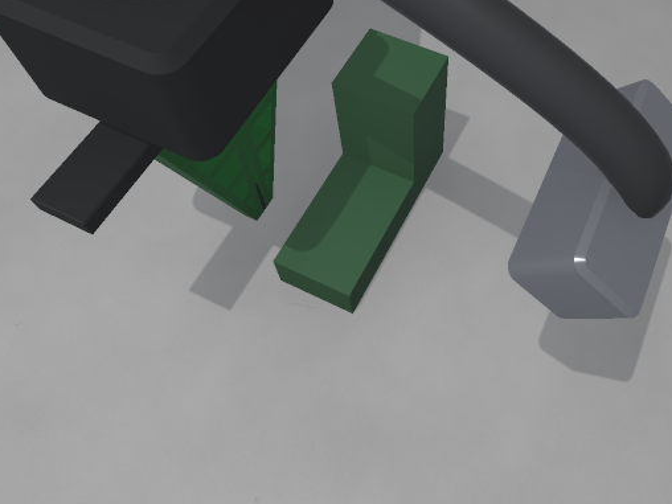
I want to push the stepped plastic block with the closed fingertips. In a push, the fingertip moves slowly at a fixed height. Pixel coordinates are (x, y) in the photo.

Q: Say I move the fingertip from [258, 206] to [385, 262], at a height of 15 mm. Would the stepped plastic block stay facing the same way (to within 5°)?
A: No
